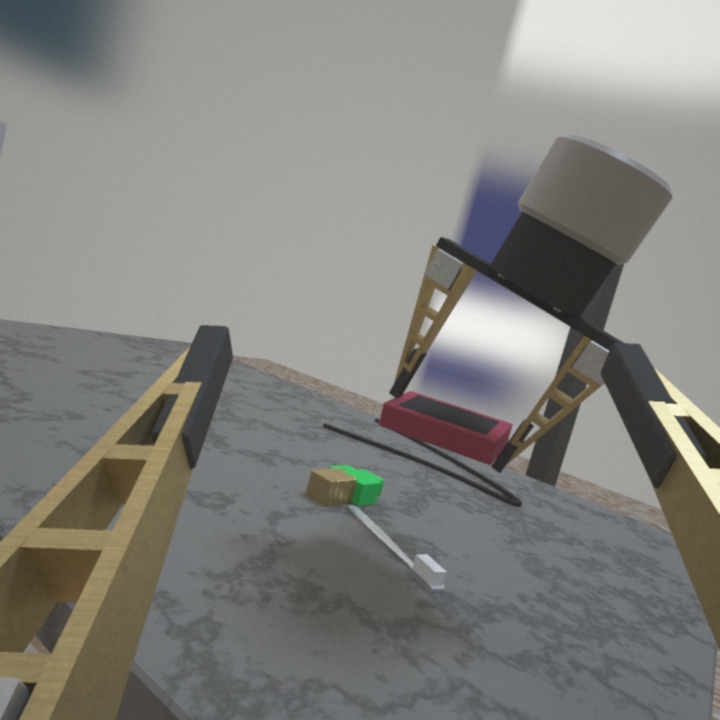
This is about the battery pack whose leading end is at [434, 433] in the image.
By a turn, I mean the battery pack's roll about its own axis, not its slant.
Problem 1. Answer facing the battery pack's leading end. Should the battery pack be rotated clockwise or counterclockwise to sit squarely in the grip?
Clockwise
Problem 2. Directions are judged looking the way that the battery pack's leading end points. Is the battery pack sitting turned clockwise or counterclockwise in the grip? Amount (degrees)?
17.8° clockwise
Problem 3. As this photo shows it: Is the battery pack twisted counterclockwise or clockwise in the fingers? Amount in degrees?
17.8° counterclockwise
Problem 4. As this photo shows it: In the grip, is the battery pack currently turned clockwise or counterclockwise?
Counterclockwise
